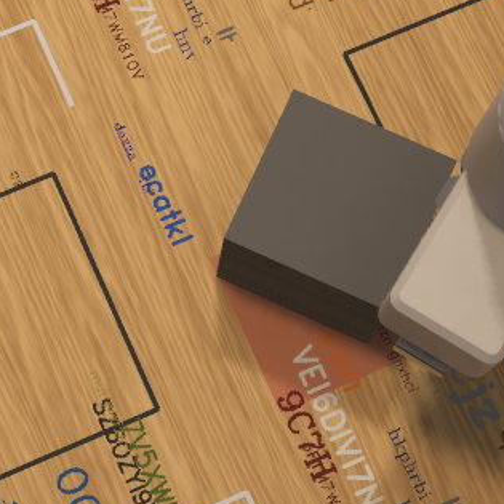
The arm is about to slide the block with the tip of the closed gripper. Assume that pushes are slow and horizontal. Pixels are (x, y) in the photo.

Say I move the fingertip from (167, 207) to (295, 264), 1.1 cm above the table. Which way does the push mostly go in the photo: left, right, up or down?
right

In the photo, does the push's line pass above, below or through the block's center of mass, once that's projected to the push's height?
Below it

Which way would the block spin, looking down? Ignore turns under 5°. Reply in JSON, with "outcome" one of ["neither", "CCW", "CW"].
{"outcome": "CCW"}
